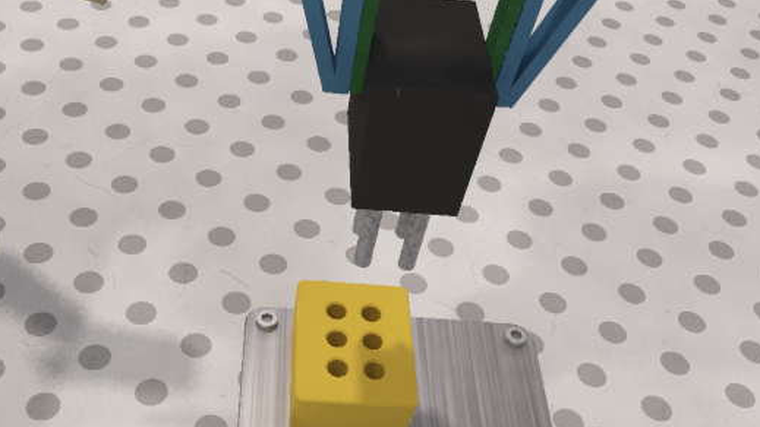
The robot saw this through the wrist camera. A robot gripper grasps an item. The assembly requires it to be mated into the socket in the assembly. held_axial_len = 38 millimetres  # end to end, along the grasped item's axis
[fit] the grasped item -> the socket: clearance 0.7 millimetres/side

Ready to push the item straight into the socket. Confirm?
Yes. It's lined up and straight, so push it straight in.
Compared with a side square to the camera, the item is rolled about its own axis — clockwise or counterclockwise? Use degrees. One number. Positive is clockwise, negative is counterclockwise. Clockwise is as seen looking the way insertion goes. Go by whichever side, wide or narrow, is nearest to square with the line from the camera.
-13
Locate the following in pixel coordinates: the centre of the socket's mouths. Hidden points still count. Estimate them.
[355, 339]
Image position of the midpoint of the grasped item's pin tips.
[381, 231]
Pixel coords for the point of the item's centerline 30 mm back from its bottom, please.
[417, 86]
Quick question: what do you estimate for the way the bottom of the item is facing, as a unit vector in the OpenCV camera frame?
[-0.09, 0.57, 0.82]
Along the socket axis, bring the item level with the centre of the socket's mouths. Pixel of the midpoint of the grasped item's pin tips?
[355, 338]
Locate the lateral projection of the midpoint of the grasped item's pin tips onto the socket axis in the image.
[381, 231]
